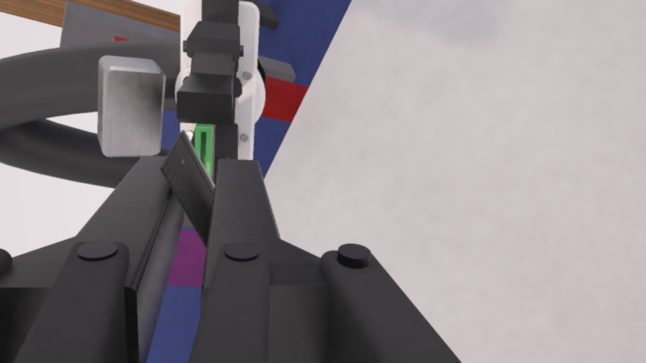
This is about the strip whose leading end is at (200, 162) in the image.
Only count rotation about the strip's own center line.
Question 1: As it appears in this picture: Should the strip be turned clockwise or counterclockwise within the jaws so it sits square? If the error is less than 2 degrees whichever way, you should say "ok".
Clockwise
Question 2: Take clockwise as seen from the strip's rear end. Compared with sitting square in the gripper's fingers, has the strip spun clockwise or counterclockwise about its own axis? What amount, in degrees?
Counterclockwise, 29 degrees
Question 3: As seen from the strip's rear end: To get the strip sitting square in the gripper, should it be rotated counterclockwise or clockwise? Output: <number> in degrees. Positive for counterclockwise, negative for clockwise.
-29
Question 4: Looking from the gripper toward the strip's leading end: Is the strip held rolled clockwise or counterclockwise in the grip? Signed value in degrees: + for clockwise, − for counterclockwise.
-29
